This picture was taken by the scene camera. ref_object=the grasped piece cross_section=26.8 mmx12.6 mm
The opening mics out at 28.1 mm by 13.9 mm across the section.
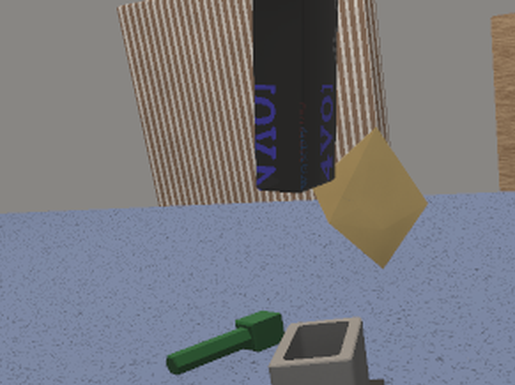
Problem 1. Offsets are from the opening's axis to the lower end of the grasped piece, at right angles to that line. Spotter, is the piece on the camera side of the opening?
No

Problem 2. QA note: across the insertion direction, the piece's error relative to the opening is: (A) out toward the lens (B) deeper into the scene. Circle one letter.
B

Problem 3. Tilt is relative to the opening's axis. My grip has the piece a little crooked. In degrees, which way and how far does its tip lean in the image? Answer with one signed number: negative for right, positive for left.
8°
